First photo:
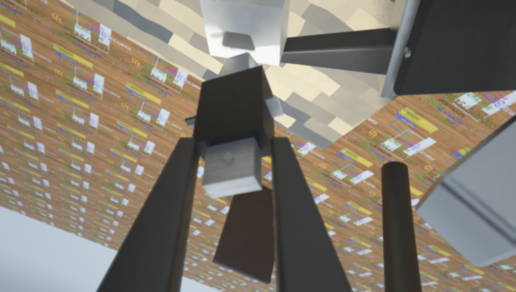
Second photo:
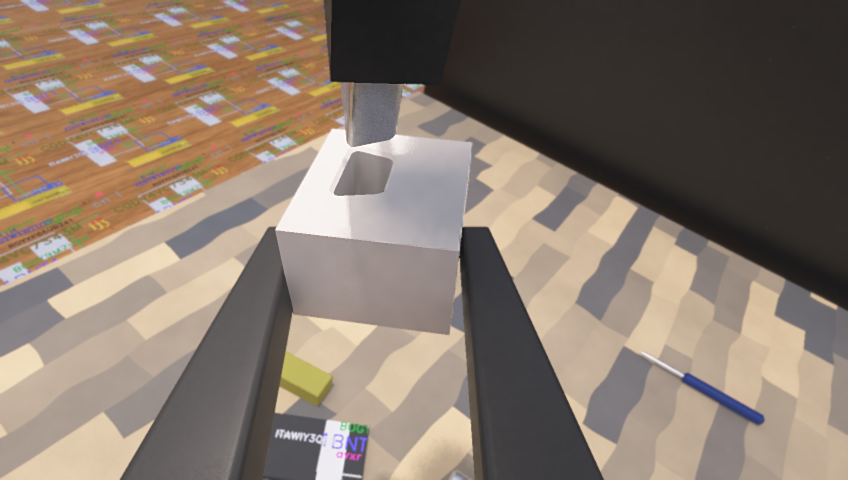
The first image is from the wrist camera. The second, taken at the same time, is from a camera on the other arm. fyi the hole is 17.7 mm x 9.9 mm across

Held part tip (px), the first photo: (239, 62)
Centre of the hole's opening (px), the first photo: (237, 42)
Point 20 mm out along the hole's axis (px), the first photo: (226, 71)
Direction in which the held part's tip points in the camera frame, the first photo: [0.01, -0.77, 0.63]
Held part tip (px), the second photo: (367, 115)
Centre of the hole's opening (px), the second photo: (365, 170)
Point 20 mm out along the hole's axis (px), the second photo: (360, 78)
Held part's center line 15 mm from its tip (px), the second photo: (374, 42)
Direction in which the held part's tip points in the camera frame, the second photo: [-0.15, 0.54, 0.83]
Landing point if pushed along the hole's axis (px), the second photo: (370, 186)
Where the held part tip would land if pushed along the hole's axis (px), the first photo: (247, 39)
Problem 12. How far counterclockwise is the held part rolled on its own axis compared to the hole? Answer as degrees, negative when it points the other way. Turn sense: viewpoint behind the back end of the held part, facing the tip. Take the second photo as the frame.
18
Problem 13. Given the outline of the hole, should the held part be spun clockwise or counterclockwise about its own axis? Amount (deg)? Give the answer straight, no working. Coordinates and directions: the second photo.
18 degrees clockwise
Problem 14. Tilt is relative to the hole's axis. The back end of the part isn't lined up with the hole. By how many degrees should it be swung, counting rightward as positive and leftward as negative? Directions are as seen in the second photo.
-6°
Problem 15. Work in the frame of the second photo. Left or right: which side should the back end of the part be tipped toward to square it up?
Left
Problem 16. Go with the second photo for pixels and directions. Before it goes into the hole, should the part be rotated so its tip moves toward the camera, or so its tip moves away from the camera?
It should be rotated so its tip moves toward the camera.
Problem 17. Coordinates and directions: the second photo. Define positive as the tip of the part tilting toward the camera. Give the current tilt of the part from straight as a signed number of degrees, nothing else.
-16
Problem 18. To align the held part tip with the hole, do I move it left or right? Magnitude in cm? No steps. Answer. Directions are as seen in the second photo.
0.09 cm left
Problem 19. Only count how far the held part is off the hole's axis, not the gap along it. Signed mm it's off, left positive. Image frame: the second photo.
-0.9 mm
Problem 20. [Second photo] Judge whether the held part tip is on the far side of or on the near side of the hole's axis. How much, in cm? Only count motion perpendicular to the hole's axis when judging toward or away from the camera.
0.59 cm to the near side
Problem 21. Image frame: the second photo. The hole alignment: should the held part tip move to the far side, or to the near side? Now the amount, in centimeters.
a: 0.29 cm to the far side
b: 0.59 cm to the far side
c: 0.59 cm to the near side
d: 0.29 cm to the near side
b
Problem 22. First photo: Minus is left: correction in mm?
-4.3 mm
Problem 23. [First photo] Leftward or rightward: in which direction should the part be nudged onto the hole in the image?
Leftward
